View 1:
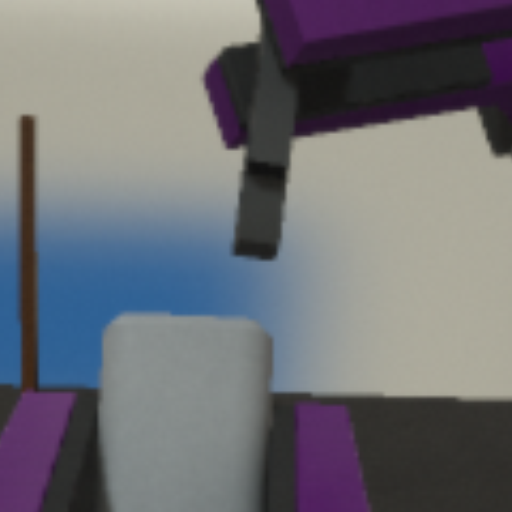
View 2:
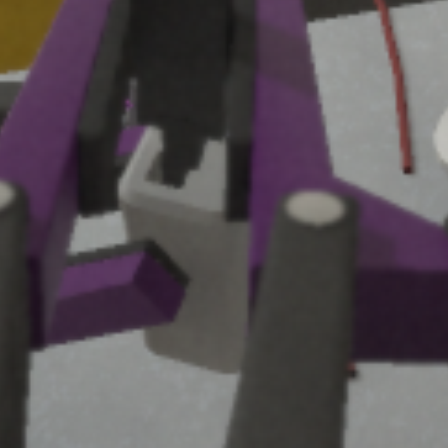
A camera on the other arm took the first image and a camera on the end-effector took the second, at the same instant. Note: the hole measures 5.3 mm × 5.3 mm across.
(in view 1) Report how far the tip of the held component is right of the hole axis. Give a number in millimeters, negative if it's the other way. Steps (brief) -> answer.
Tip at (255, 250), hole at (210, 329)
Gap along the axis ≈ 10.1 mm
Pushed straight in, it lands at (251, 342)
Its miss has a component of 41.3 px right
Scale that way ≈ 9.69 px/mm
Offset = 41.3 / 9.69 = 4.3 mm
Final answer: +4.3
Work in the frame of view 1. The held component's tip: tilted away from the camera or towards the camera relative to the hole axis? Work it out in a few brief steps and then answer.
Tip at (255, 250)
20 mm back along its center line: (275, 82)
If it were straight, that would be at (263, 74)
The difference has a component of 6.6 px away from the camera
At about 3.89 px/mm, that's 6.6 / 3.89 = 1.7 mm
Its back end leans asin(1.7 / 20) = 5° that way, so its tip points towards the camera
Final answer: Towards
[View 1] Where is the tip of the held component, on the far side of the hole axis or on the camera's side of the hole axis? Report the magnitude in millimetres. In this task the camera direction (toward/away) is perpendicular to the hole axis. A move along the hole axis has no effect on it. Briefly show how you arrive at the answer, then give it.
View 1: tip at (255, 250), hole at (210, 329)
View 2: tip at (185, 153), hole at (170, 169)
Let g be the gap along the axis, d the offset away from view 1's camera, and s the offset to the right in view 1
s ≈ 4.3 mm
In view 1 it looks 8.6 mm out along the axis: 0.97 g - 0.26 d = 8.6
In view 2 it looks 2.1 mm across the axis (right is positive): 0.9 d - 0.43 s = 2.1
Solving: g = 10.0 mm, d = 4.4 mm
Final answer: Far side, 4.4 mm
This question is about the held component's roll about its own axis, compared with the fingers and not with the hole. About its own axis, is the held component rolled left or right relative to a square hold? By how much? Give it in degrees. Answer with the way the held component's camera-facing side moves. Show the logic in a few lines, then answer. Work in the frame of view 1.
Across its tip, its midline runs from (233, 247) to (277, 253)
Square in the fingers, that would run from (234, 245) to (276, 255)
So it's rolled about 12° left
Final answer: Left, 12°
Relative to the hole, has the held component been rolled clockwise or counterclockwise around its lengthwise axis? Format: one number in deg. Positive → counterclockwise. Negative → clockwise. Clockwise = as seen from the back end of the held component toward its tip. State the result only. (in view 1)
+5
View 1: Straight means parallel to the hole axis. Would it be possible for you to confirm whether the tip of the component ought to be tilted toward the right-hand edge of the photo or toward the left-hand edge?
It ought to be tilted toward the right-hand edge.
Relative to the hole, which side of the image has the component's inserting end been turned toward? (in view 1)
Left
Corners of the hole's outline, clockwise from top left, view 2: (159, 150), (195, 159), (181, 188), (145, 179)
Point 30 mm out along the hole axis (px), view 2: (151, 15)
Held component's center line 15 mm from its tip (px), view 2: (184, 83)
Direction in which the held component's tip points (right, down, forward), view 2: [-0.05, 0.64, 0.77]
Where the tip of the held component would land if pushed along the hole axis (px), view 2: (190, 200)
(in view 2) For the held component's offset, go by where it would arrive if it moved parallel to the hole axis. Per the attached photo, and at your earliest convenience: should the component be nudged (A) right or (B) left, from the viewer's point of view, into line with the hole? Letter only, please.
B
